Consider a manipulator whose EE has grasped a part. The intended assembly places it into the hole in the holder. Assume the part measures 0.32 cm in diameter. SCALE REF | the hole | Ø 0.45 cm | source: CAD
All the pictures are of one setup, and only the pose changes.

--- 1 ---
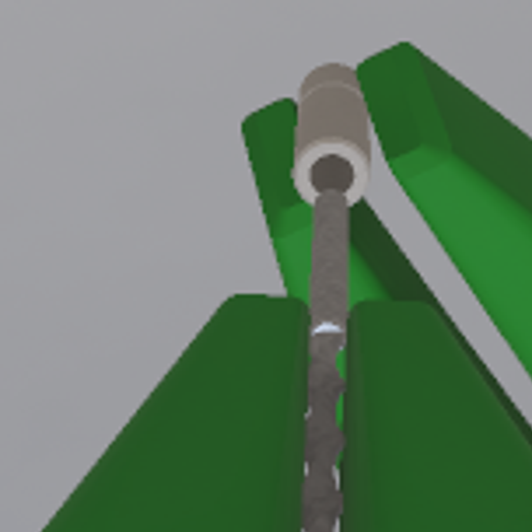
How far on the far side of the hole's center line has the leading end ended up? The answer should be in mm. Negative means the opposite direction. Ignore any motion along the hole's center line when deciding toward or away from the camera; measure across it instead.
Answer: -1.7

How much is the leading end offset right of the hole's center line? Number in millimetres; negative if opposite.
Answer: 0.0

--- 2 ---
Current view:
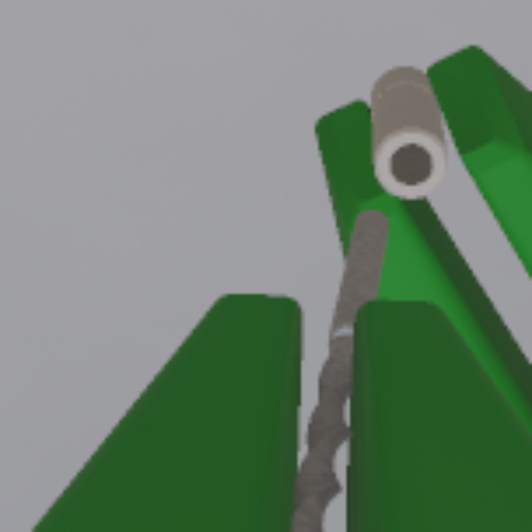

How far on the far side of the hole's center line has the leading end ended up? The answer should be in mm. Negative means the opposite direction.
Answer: -0.9

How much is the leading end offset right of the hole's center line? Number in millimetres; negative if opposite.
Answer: -4.2

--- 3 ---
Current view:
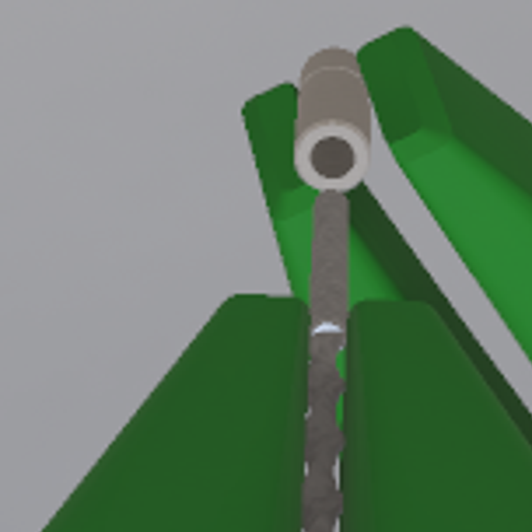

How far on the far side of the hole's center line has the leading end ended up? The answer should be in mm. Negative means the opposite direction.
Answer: -0.2

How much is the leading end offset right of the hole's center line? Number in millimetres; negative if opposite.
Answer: 0.0

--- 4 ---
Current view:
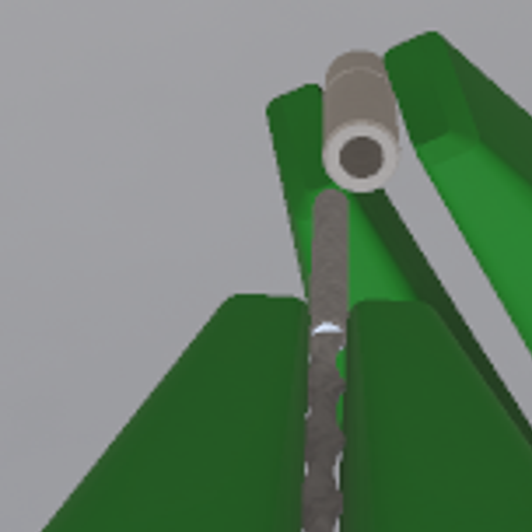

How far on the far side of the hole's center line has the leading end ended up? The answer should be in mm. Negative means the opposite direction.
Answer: -0.3

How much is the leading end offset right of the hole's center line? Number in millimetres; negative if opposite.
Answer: -2.9

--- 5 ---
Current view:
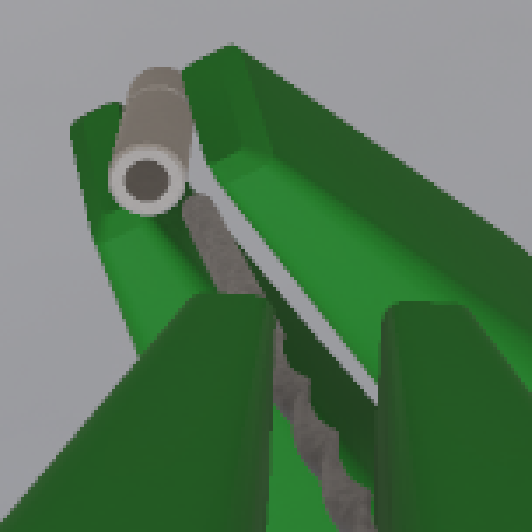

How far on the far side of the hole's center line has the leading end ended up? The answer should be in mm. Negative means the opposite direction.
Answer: -3.2

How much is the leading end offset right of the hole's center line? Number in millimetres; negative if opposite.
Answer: 5.2

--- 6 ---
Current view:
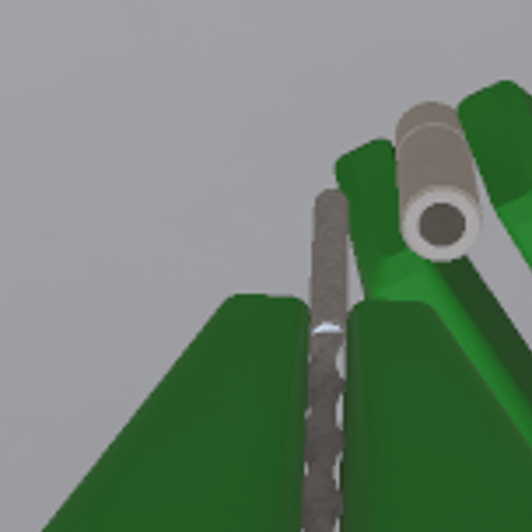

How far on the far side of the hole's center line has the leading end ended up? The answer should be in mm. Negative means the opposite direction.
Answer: -3.1

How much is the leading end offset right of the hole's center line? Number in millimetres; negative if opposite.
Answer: -10.1

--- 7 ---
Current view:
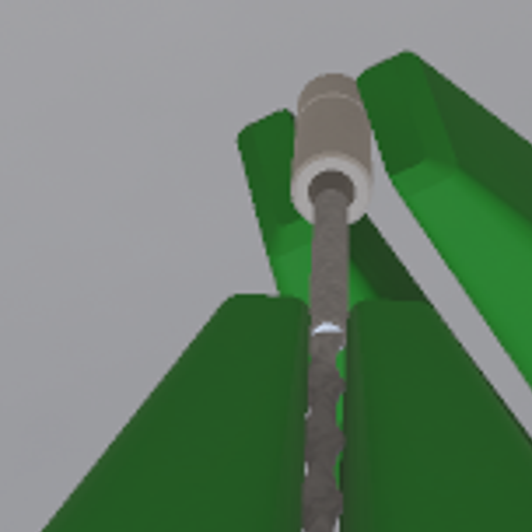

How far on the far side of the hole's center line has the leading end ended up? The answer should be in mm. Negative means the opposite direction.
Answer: 0.0

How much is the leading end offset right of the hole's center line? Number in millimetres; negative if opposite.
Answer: 0.0

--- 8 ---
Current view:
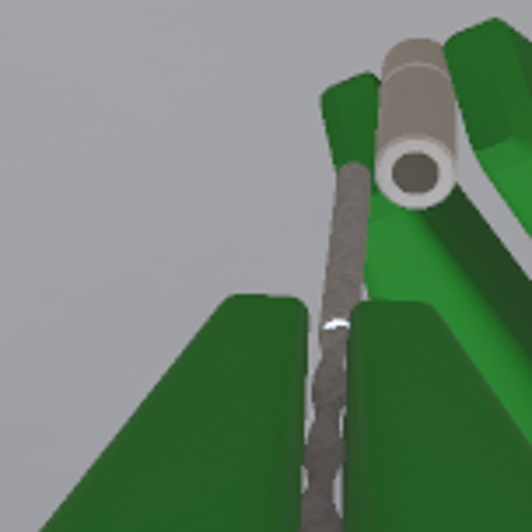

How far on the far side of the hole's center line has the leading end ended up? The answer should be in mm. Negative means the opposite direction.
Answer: -0.1

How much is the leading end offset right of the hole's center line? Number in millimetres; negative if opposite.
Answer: -5.6
